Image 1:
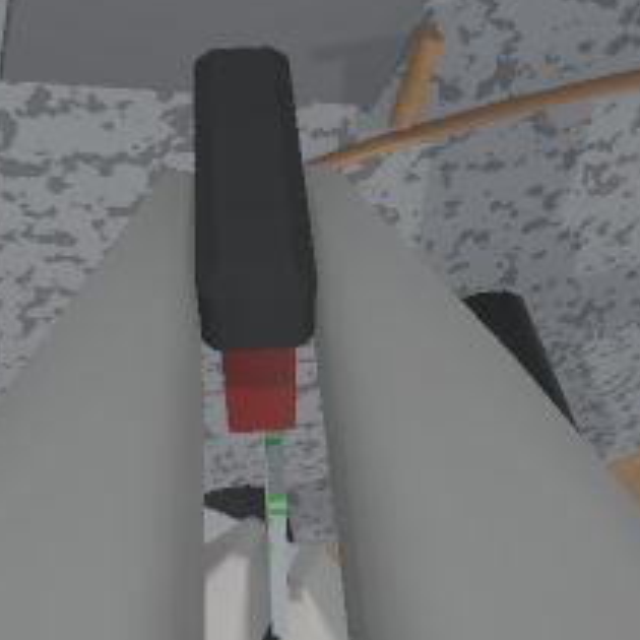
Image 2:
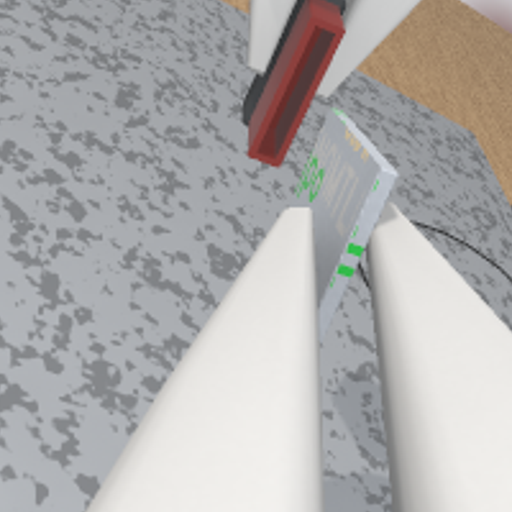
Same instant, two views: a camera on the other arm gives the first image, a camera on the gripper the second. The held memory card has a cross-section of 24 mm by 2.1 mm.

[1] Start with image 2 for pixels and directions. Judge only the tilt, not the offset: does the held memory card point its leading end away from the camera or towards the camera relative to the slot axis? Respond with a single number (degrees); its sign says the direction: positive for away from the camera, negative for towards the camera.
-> 12

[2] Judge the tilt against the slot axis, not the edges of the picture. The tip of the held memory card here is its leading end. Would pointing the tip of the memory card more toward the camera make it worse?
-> No

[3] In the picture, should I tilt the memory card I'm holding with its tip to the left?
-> No

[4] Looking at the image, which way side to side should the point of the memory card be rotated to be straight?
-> Right

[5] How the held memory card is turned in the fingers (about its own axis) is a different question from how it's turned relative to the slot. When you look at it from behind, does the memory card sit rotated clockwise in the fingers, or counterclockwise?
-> clockwise

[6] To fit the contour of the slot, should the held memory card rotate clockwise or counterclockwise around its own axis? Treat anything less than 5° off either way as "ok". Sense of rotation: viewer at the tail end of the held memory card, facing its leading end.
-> ok

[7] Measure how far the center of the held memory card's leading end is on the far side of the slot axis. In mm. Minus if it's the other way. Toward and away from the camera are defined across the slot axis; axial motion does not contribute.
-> 3.0

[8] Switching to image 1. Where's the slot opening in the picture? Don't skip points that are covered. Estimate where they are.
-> [254, 315]

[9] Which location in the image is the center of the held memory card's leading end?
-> [272, 425]

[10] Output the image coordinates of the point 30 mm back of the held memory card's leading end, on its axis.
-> [276, 562]

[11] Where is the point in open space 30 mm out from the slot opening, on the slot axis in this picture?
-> [260, 455]

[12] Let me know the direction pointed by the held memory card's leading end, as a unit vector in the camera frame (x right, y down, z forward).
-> [-0.05, -0.87, -0.48]

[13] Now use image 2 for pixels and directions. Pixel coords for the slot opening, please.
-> [294, 95]

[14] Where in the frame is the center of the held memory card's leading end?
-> [304, 186]

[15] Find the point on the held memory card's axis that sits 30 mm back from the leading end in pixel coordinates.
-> [340, 267]

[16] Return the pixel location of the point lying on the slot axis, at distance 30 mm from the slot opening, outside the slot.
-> [300, 179]

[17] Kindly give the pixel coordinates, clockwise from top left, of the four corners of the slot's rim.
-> [315, 25], [335, 34], [275, 159], [256, 152]

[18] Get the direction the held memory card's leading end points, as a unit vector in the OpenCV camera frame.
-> [-0.11, -0.31, 0.94]

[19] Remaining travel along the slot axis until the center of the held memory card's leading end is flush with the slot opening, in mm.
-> 26.8 mm

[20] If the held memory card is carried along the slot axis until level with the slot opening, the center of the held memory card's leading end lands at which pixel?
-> [298, 110]

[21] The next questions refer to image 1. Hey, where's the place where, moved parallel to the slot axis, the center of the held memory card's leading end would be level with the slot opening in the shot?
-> [270, 295]
